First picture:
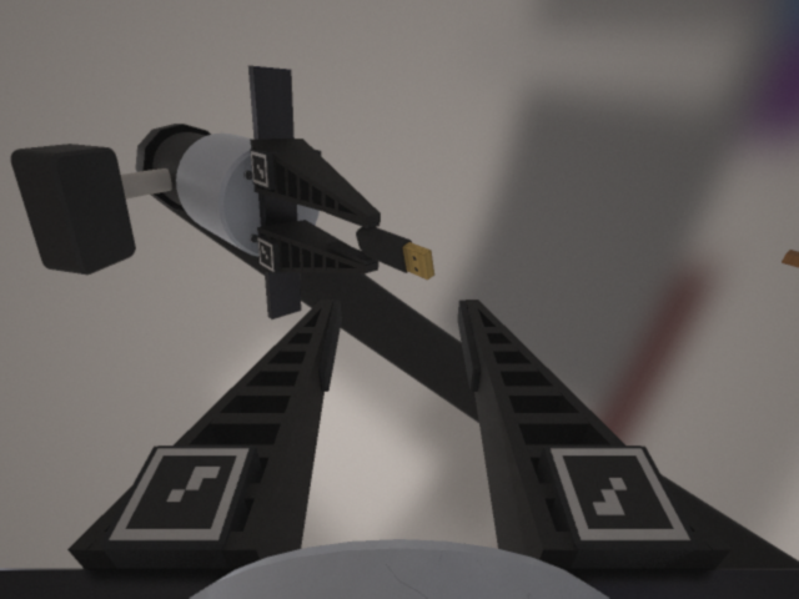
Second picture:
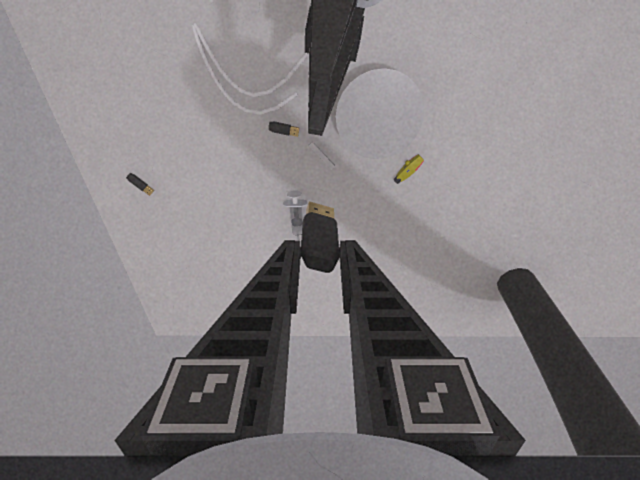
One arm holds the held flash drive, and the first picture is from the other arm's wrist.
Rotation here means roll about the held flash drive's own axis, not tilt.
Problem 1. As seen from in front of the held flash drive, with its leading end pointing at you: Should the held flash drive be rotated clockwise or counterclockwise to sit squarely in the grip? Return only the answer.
clockwise
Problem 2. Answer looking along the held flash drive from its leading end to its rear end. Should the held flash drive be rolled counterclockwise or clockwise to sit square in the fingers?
clockwise
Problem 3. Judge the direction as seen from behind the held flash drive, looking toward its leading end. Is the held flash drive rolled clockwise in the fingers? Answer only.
yes
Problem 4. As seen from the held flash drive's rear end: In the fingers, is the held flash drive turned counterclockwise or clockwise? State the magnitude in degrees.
18° clockwise
